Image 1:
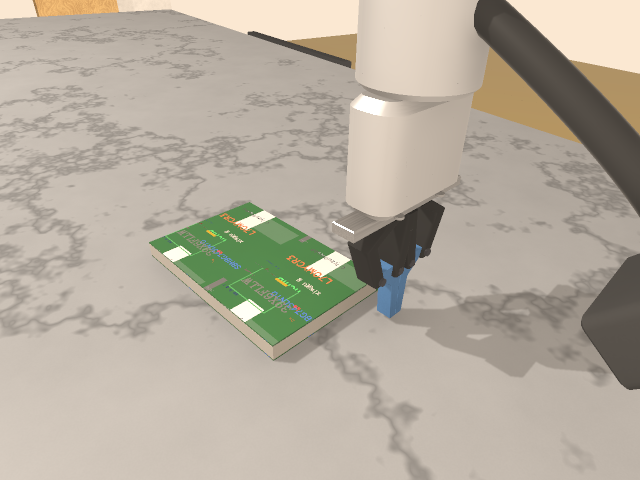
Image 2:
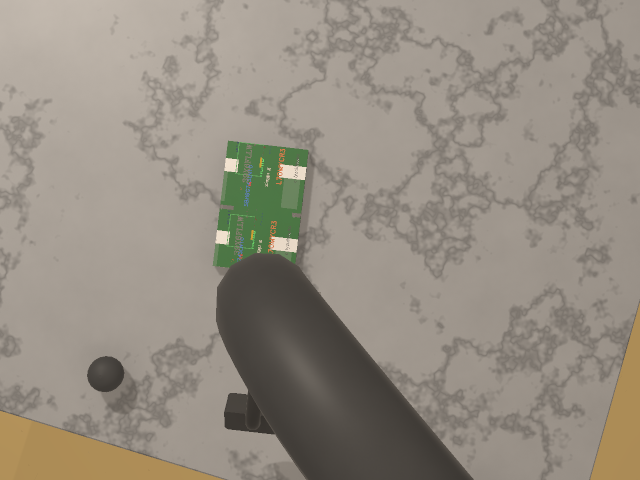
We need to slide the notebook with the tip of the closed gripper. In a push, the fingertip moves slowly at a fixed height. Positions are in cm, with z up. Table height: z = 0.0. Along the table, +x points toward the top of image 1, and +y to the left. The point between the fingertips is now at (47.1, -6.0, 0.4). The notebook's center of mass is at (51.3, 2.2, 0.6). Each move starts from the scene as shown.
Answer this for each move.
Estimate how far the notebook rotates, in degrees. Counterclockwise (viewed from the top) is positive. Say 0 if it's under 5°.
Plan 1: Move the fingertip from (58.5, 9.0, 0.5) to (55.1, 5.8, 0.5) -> 0
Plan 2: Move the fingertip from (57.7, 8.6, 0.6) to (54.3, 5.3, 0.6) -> 0
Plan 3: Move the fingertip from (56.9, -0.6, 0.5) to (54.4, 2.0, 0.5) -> 10
